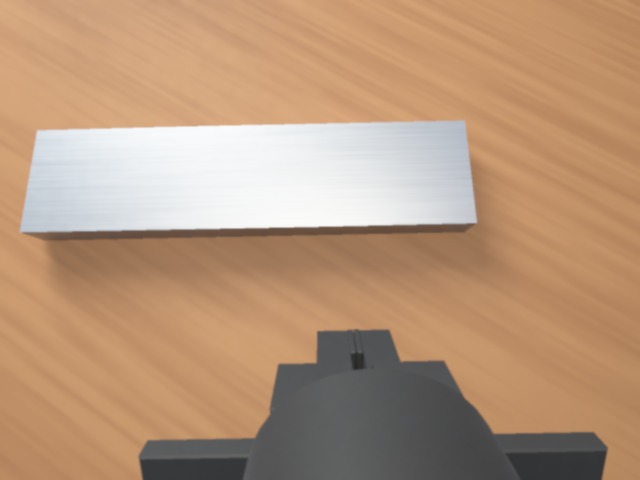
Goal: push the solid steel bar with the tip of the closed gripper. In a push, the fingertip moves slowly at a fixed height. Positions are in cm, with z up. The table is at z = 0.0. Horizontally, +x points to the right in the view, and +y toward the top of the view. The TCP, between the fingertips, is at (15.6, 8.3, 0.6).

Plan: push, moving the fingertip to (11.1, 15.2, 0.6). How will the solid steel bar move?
It slides along with almost no turn.

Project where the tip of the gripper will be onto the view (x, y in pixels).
(242, 179)
